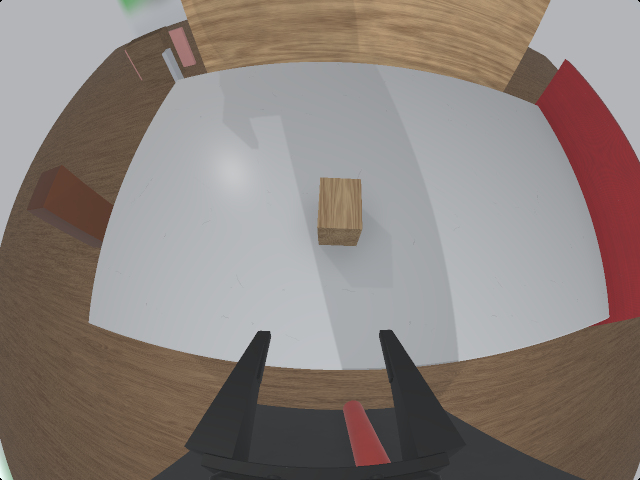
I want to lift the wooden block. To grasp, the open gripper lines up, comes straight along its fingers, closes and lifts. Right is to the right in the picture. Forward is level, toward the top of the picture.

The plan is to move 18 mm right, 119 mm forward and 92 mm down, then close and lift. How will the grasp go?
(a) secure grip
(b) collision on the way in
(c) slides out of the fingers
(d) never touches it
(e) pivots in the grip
a
